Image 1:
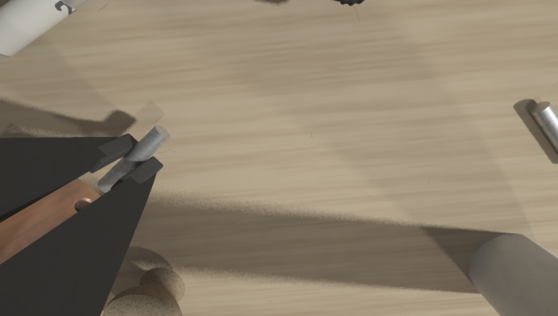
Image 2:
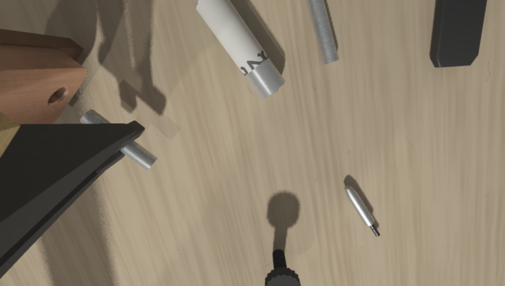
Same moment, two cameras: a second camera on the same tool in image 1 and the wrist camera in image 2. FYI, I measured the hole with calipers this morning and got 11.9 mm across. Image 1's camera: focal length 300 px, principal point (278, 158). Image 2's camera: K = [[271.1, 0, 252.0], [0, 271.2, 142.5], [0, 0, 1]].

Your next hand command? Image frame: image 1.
Move the held part 0.9 mm towards the camera. Then slide it straight in.
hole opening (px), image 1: (86, 207)
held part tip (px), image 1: (106, 186)
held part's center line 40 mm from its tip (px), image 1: (155, 138)
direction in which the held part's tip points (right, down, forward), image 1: [-0.75, 0.65, 0.16]
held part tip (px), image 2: (86, 115)
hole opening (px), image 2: (58, 96)
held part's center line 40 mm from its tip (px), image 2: (144, 158)
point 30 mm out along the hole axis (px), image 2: (104, 130)
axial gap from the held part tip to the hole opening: 17.1 mm
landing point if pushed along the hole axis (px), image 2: (60, 95)
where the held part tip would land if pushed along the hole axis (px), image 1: (87, 206)
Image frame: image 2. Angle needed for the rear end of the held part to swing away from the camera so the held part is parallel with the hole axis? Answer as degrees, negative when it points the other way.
-2.0
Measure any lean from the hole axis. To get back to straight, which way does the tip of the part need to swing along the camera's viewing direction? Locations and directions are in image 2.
Away from the camera
